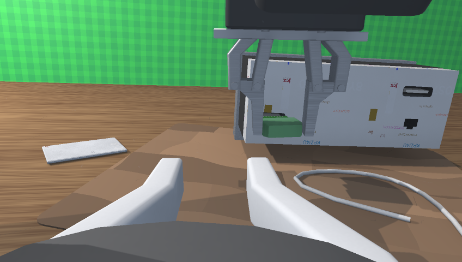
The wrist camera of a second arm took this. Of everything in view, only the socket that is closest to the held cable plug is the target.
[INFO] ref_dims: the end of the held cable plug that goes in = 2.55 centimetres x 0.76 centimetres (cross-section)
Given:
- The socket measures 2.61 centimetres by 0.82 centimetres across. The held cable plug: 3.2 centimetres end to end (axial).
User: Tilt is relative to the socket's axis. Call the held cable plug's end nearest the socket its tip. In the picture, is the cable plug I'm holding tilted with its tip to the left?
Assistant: Yes
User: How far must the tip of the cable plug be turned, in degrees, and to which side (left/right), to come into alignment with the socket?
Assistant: 6 degrees, right
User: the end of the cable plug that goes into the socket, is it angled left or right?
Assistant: left
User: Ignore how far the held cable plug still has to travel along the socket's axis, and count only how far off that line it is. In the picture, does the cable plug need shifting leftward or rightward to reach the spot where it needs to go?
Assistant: It needs shifting rightward.
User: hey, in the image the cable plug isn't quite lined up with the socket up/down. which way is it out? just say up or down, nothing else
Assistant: up
